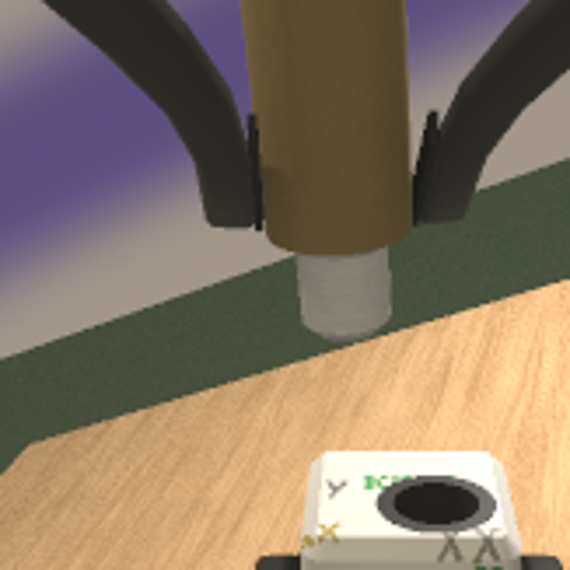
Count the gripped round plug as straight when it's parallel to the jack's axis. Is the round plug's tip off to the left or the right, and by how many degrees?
The right, 3°

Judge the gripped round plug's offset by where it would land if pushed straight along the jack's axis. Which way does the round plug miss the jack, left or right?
left

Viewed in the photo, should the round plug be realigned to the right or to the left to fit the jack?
Right

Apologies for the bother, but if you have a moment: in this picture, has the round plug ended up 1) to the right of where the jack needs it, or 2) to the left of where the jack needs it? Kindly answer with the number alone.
2

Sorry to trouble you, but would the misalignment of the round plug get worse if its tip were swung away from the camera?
Yes

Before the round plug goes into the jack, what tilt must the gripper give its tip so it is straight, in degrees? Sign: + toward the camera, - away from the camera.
+5°
